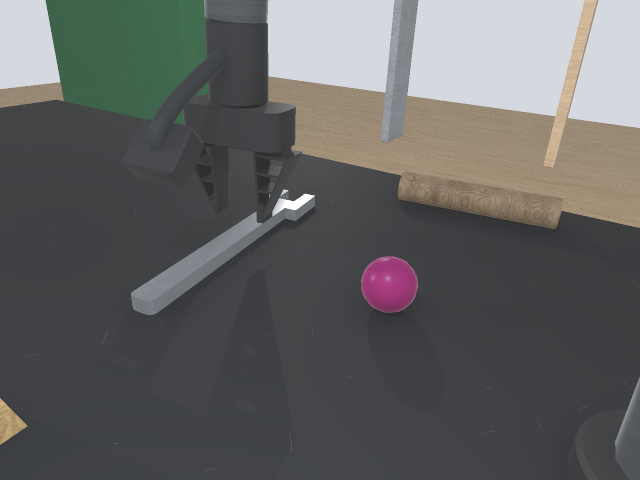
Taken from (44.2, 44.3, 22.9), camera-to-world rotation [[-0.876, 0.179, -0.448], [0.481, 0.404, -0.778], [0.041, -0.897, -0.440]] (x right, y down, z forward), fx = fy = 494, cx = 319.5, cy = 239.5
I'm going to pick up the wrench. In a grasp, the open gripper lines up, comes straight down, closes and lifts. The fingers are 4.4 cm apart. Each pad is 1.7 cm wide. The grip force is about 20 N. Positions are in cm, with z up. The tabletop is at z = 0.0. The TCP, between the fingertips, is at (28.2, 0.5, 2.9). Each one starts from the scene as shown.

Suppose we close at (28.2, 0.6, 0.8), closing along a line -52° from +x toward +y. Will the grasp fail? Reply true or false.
false

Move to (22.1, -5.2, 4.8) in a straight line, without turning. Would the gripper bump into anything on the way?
No.

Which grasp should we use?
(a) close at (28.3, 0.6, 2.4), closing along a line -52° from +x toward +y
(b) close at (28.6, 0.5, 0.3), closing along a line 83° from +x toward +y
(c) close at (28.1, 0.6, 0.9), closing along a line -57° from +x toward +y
(c)

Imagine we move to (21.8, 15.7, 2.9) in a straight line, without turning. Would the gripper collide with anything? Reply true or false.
true

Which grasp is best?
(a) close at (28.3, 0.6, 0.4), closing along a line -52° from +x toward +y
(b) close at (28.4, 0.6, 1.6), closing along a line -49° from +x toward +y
(a)

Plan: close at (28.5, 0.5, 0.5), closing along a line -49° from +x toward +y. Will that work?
Yes

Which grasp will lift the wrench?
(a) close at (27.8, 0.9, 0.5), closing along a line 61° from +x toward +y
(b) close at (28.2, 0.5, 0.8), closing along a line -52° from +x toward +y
(b)

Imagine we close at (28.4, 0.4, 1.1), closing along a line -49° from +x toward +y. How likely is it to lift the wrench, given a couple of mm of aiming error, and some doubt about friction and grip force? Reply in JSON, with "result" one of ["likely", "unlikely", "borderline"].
{"result": "borderline"}
